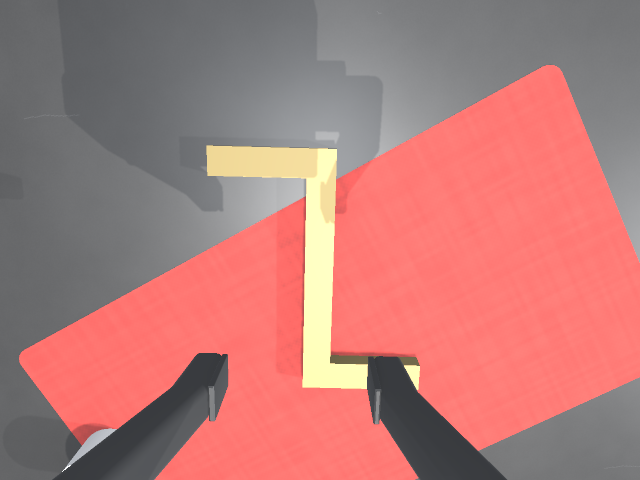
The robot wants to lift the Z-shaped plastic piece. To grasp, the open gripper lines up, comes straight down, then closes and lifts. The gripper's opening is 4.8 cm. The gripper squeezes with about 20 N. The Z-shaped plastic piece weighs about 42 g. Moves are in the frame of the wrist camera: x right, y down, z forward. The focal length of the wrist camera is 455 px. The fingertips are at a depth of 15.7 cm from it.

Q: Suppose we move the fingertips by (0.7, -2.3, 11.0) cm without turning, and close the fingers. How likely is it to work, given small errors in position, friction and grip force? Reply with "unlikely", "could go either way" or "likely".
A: likely
